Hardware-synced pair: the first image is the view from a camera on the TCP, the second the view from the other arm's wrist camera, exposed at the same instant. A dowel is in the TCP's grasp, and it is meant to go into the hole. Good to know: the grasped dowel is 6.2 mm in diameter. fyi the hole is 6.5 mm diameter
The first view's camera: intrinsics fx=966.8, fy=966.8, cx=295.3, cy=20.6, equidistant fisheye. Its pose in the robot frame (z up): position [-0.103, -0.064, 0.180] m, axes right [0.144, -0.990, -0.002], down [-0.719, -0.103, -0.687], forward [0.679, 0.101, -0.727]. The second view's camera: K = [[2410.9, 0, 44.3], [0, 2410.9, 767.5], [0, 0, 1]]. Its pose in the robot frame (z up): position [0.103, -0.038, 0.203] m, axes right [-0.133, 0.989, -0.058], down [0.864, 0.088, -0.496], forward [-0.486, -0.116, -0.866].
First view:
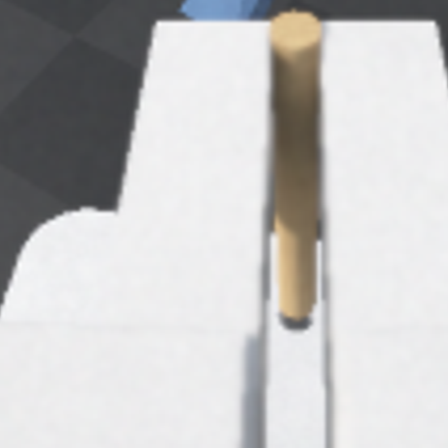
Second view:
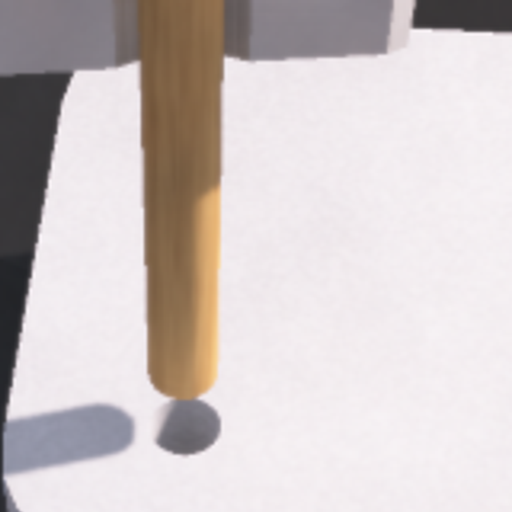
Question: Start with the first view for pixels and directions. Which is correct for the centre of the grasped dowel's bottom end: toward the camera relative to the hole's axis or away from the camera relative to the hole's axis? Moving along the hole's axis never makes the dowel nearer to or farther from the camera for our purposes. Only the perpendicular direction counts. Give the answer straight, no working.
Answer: Toward

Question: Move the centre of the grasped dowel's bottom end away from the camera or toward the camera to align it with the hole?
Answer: Away

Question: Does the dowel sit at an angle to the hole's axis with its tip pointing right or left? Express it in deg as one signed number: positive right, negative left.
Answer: 0

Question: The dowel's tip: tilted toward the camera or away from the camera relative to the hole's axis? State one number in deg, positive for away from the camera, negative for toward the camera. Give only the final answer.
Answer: -4

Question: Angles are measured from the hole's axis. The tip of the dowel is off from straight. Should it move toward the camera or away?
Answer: away
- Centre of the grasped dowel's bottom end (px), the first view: (297, 302)
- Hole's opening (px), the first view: (296, 314)
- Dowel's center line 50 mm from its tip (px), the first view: (295, 98)
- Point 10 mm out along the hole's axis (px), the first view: (296, 288)
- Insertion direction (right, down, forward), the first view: [0.00, 0.69, 0.73]
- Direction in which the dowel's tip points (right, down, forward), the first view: [0.00, 0.73, 0.68]
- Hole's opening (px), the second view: (185, 426)
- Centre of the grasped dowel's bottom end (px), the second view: (182, 370)
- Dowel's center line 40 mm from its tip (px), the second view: (181, 45)
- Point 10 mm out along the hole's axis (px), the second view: (184, 354)
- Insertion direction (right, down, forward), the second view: [0.06, 0.50, 0.87]
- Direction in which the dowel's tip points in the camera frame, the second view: [0.05, 0.44, 0.90]
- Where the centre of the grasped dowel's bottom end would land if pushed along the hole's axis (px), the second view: (183, 418)
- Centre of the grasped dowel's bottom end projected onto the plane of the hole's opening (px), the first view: (297, 319)
